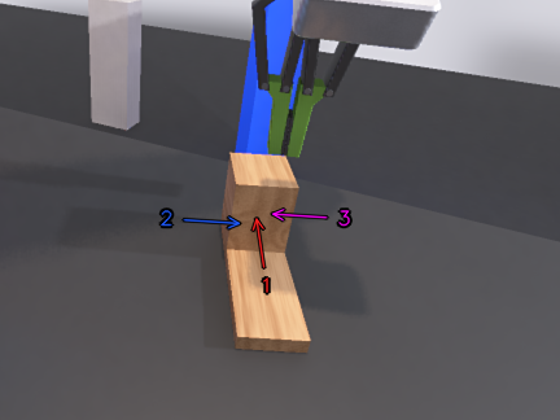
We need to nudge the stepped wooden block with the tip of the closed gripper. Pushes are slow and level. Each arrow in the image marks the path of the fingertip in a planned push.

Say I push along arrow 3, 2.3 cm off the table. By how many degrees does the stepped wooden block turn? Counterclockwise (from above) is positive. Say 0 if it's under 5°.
16
